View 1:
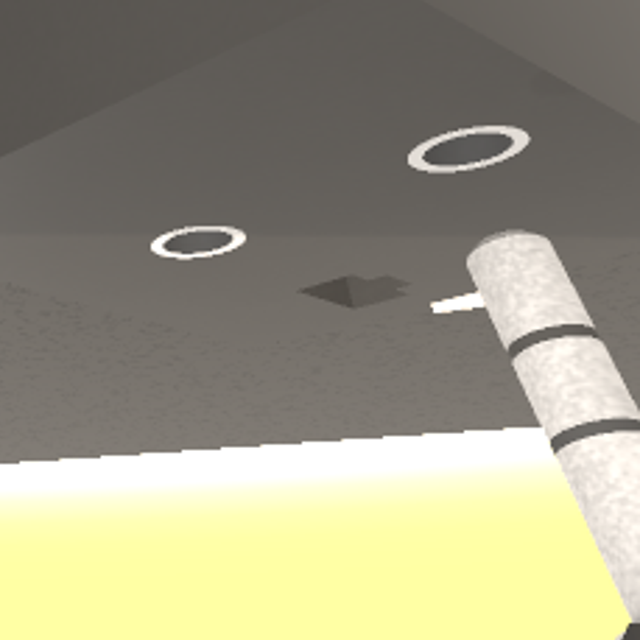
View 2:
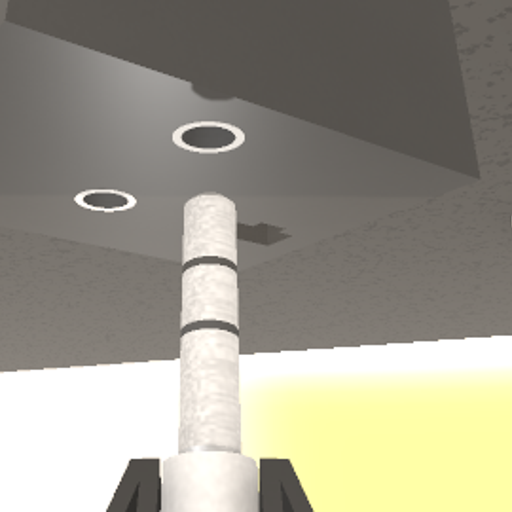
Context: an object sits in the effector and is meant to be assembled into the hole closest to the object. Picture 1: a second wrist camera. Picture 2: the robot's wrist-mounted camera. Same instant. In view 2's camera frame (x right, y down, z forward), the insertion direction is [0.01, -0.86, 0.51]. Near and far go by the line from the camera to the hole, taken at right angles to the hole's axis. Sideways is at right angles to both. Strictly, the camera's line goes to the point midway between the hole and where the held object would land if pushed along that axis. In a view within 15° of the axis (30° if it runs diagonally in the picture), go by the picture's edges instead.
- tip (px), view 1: [503, 244]
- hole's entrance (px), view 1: [467, 149]
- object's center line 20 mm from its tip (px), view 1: [620, 482]
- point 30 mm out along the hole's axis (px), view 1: [589, 513]
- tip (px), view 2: [209, 201]
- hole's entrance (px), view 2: [208, 137]
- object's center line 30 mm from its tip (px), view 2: [209, 464]
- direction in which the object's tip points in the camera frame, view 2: [0.00, -0.75, 0.66]
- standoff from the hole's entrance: 9 mm
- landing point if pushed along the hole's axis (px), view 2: [210, 137]
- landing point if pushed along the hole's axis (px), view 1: [470, 148]
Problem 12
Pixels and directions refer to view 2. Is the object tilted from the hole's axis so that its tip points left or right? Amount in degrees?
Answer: 0 deg
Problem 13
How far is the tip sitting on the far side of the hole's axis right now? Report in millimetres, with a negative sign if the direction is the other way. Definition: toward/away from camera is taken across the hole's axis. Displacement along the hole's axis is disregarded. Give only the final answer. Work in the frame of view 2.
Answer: 0
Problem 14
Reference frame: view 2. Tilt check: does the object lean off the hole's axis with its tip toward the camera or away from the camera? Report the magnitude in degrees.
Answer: away, 11 deg
